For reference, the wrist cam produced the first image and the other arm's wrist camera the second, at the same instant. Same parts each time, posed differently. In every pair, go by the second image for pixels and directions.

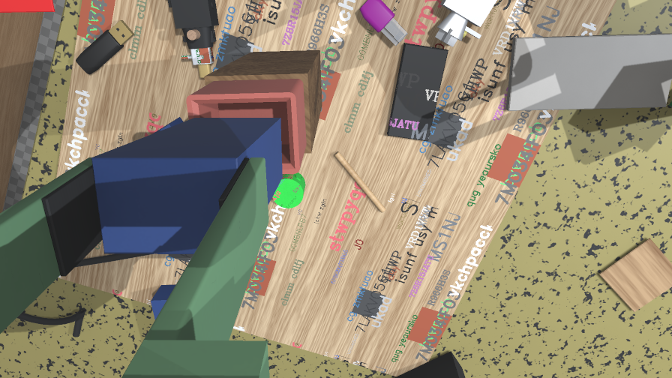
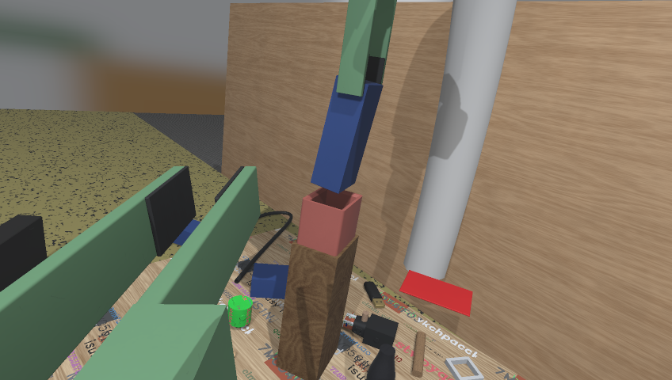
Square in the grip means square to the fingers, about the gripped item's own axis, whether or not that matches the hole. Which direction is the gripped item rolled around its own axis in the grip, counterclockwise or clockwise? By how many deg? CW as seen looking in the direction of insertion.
0.0°
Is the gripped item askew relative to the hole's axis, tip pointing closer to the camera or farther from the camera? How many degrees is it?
2.3° farther
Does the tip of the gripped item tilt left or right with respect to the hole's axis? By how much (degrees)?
5.6° left
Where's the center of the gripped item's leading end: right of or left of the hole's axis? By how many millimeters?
2.0 mm left
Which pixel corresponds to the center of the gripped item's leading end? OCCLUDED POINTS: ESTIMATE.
[333, 183]
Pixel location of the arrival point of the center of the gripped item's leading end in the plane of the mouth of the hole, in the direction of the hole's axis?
[331, 196]
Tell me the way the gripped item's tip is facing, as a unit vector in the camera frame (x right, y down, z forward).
[-0.24, 0.90, 0.36]
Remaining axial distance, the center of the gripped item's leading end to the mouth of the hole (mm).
11.2 mm

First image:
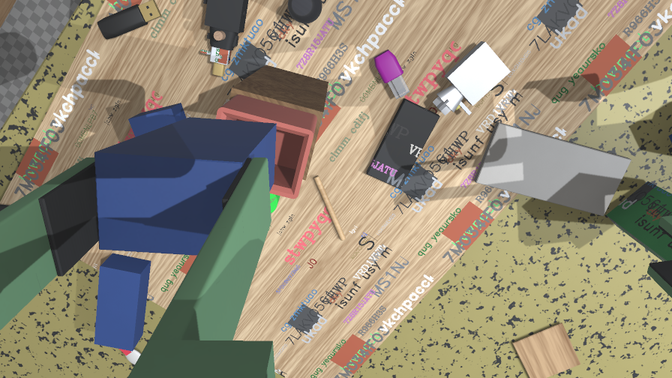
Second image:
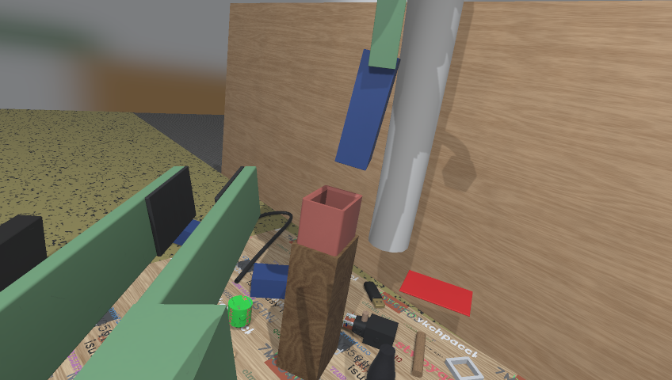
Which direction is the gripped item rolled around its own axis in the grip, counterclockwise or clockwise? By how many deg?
4.3° clockwise
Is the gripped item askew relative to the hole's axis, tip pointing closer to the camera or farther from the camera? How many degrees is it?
1.9° farther
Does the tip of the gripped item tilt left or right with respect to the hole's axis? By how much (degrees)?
5.4° left
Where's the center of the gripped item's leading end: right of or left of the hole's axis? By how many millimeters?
10.8 mm right
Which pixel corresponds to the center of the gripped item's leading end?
[353, 160]
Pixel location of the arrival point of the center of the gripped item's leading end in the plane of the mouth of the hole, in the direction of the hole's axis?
[347, 197]
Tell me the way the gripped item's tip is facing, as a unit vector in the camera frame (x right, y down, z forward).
[-0.24, 0.90, 0.35]
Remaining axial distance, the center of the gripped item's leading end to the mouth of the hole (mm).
30.8 mm

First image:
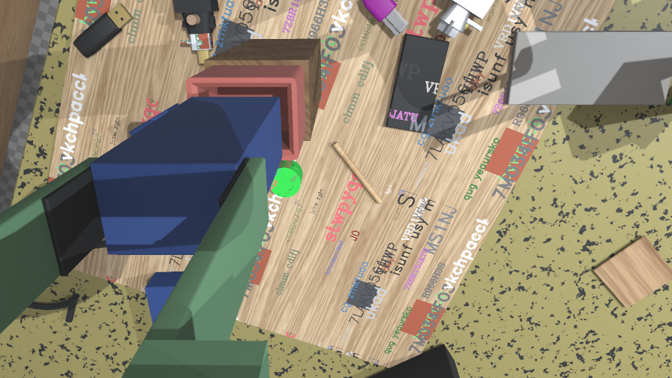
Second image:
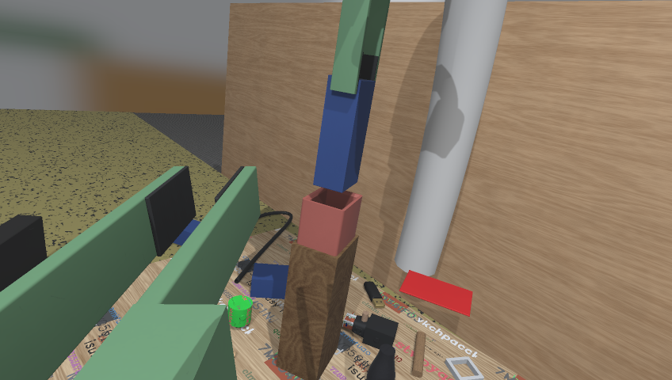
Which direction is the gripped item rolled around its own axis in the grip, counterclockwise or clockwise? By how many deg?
0.0°
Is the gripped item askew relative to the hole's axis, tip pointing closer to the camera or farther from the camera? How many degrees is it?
0.0°
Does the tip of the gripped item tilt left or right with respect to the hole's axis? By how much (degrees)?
0.0°
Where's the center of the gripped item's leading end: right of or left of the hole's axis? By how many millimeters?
0.0 mm
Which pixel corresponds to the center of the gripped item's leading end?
[336, 183]
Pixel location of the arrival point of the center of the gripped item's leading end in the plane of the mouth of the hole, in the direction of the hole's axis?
[333, 197]
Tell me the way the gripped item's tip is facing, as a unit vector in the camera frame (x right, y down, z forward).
[-0.15, 0.93, 0.32]
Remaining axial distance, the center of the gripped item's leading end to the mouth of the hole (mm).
11.3 mm

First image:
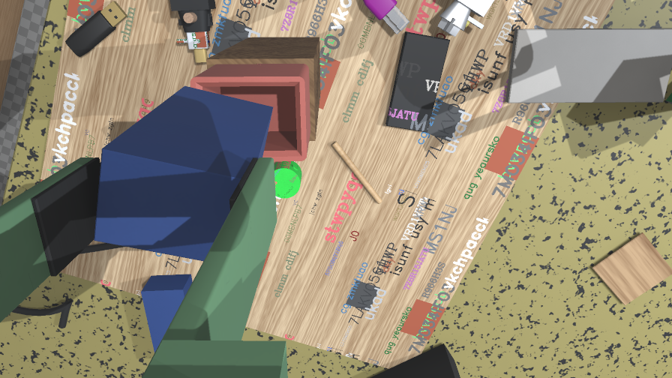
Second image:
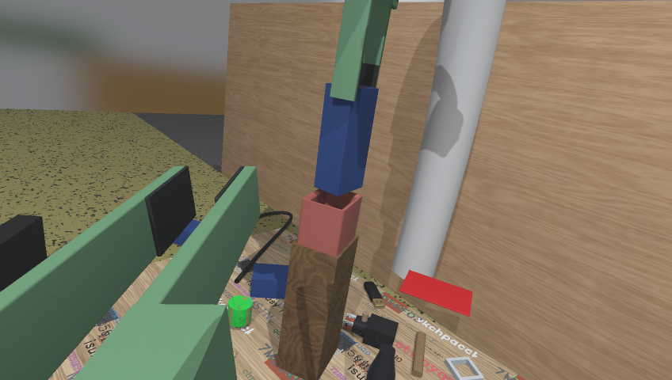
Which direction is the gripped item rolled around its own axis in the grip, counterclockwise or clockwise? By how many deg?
14.7° clockwise
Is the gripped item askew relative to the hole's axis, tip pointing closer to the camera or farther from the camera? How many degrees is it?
2.4° farther
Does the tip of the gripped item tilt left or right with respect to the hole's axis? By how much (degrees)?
1.1° right
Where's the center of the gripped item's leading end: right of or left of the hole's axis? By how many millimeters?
2.4 mm right
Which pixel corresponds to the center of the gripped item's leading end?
[338, 187]
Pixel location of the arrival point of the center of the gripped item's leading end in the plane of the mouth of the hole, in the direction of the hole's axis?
[337, 193]
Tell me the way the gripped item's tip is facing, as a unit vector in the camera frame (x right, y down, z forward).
[-0.13, 0.92, 0.36]
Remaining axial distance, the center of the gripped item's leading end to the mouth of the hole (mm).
5.9 mm

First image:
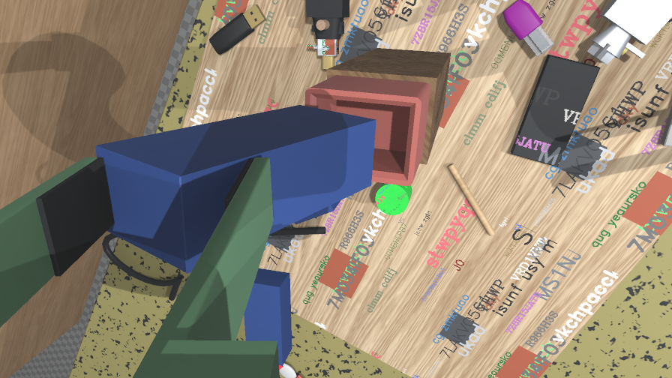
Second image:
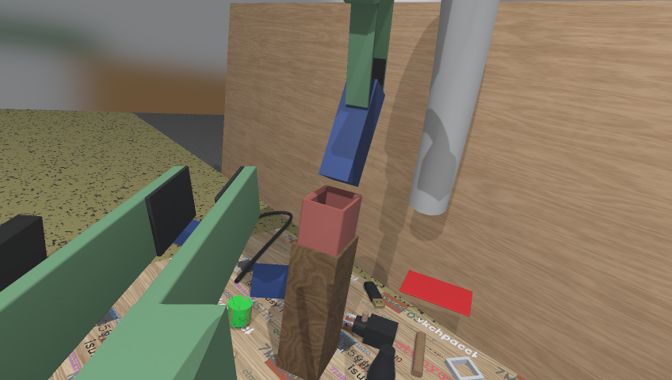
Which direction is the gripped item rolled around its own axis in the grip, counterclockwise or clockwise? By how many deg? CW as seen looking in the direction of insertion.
3.4° clockwise
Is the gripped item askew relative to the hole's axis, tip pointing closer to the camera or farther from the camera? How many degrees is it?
19.6° closer
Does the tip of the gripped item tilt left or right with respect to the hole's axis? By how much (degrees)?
7.4° left
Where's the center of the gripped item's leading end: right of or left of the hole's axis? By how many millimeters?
2.0 mm right
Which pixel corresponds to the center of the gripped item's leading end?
[339, 180]
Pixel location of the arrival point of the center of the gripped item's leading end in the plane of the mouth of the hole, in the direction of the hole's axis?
[336, 194]
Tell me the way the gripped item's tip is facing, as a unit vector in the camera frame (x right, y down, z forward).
[-0.28, 0.96, -0.01]
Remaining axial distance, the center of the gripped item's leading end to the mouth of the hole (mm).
12.2 mm
